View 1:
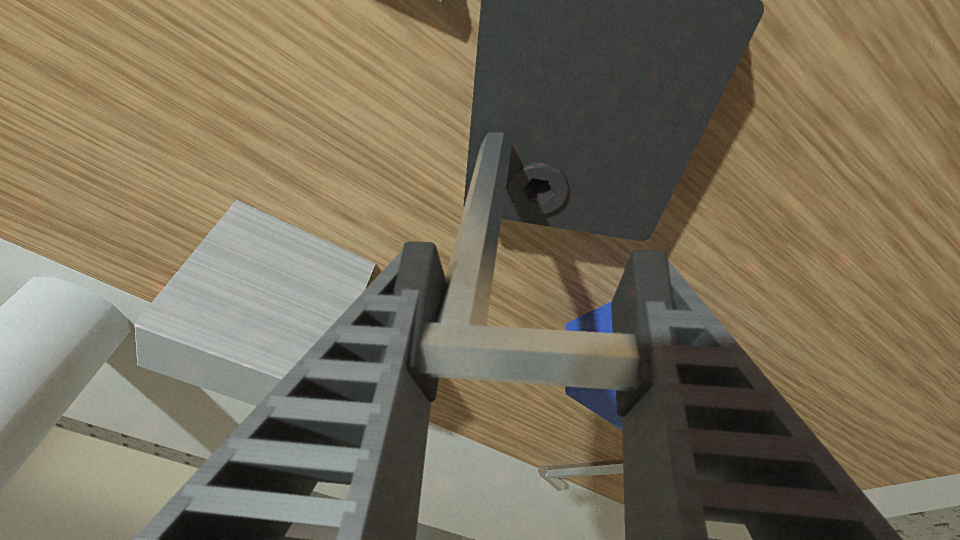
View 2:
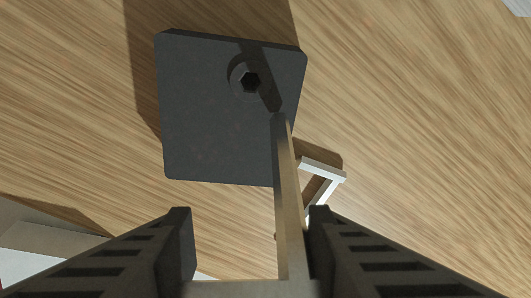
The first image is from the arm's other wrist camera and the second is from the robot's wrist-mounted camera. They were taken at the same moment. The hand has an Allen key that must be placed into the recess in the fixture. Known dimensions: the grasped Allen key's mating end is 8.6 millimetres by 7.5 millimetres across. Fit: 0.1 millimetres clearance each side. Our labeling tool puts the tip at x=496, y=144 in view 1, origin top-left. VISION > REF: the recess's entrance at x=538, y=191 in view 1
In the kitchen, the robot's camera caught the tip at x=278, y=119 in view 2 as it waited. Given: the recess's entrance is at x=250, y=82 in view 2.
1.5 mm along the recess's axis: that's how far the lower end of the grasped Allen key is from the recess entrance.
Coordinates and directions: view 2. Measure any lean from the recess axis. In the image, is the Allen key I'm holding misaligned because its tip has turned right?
Yes

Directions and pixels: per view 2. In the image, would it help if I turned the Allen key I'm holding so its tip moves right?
No

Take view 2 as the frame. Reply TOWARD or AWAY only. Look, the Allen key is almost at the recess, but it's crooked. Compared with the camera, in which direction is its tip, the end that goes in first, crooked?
TOWARD

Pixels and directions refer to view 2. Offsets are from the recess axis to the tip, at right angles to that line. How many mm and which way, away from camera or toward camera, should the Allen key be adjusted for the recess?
18 mm toward the camera.

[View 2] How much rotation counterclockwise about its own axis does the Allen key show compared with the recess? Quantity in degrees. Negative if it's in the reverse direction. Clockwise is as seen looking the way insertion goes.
8

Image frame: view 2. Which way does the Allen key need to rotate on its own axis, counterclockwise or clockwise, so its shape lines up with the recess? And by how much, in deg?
clockwise, 8°
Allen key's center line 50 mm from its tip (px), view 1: x=474, y=252
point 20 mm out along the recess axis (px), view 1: x=534, y=235
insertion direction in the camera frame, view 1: [0.13, -0.72, 0.68]
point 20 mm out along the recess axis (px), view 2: x=250, y=98
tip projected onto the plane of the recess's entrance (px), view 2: x=278, y=117
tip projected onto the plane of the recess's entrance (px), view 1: x=496, y=141
